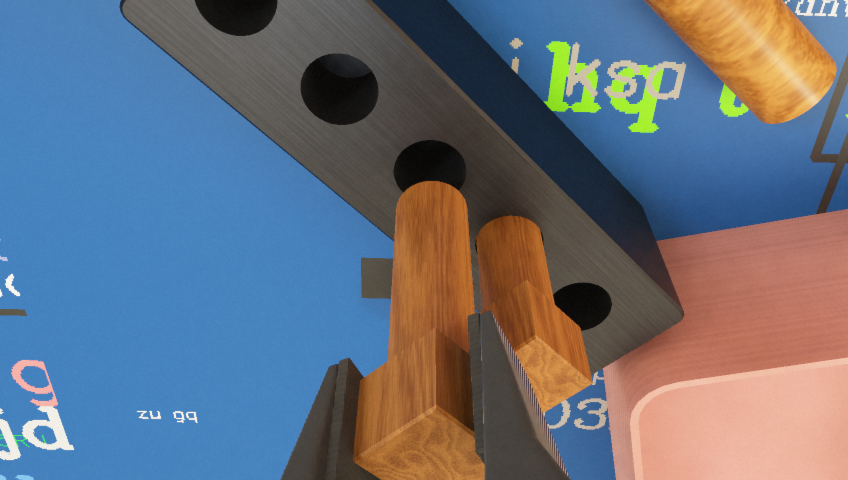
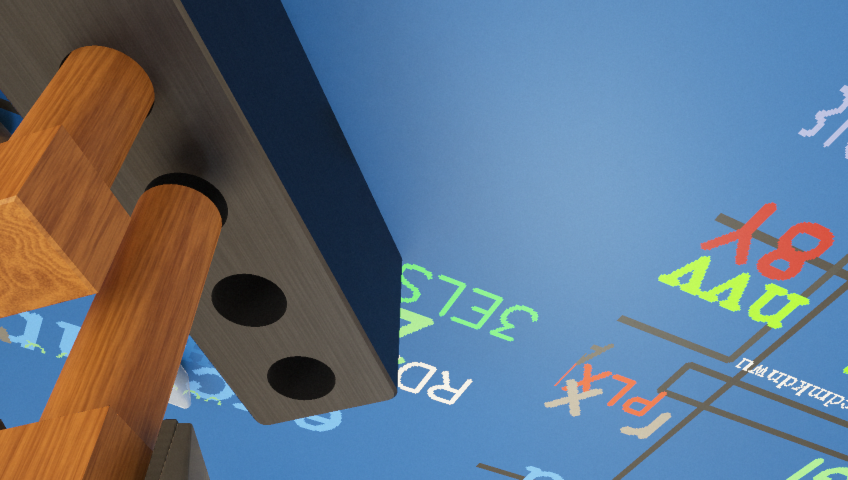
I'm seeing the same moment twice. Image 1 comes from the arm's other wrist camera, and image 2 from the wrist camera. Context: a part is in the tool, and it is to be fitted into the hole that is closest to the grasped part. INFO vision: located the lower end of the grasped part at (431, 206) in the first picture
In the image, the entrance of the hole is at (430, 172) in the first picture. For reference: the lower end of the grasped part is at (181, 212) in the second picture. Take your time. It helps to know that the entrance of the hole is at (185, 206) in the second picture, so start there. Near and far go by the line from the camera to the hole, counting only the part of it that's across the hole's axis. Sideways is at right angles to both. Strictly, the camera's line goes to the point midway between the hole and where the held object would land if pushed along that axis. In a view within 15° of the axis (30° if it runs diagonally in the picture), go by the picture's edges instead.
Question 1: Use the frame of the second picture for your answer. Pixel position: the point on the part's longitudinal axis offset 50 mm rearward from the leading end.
(107, 409)
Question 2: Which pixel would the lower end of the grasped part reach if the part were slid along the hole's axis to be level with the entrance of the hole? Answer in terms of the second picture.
(189, 189)
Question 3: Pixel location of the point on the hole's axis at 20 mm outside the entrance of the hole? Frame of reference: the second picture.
(162, 269)
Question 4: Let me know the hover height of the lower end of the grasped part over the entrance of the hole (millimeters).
8 mm
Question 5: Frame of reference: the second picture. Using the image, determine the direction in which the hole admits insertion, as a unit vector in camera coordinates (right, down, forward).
[0.00, -0.65, 0.76]
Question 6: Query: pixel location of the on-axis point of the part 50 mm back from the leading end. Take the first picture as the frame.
(432, 349)
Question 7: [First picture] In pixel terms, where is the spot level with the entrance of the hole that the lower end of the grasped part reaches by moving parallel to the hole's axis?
(431, 189)
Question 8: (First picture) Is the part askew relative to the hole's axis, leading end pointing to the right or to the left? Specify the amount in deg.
0°
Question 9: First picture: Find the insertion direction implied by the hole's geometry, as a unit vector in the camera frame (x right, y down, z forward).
[0.00, -0.59, 0.81]
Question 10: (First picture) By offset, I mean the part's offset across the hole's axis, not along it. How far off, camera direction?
5 mm too far from the camera.
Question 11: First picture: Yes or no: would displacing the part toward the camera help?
Yes
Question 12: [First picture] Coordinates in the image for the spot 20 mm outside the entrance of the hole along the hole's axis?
(430, 217)
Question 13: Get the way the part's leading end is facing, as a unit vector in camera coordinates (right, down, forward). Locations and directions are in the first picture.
[0.00, -0.59, 0.81]
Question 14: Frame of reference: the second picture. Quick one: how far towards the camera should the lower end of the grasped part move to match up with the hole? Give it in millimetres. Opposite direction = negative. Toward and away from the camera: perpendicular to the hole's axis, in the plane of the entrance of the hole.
-5
